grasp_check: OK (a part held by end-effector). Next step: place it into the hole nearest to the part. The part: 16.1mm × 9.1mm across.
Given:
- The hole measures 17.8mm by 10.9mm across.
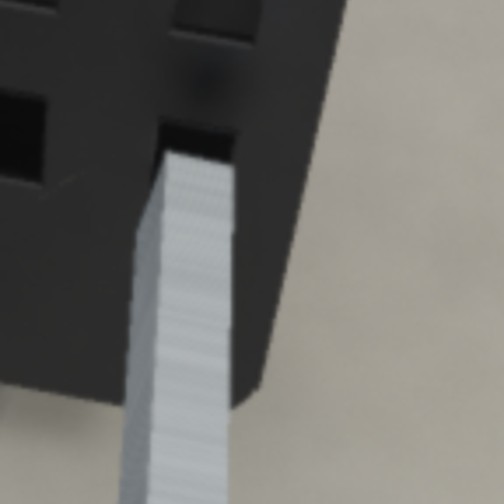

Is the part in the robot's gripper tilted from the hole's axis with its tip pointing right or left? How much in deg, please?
left, 6°
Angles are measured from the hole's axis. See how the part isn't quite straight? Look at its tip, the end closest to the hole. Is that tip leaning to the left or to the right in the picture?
Left
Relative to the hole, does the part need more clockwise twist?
No.
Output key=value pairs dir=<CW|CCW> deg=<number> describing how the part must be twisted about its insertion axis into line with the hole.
dir=CCW deg=9
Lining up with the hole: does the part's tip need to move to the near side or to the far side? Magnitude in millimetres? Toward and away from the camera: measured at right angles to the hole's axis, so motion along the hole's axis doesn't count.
far side, 6.0 mm
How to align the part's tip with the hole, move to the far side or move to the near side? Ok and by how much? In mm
far side, 6.0 mm
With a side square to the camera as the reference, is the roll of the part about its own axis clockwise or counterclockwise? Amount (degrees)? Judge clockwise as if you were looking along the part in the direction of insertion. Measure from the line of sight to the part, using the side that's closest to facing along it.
clockwise, 14°
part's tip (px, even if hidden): [184, 197]
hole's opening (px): [190, 169]
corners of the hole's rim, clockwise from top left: [159, 118], [236, 132], [220, 219], [146, 205]
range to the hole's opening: 27.2 cm
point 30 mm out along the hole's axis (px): [159, 327]
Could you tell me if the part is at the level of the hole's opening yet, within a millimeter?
no
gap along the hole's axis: 11.5 mm
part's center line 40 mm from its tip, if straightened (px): [138, 428]
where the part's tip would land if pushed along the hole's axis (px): [195, 140]
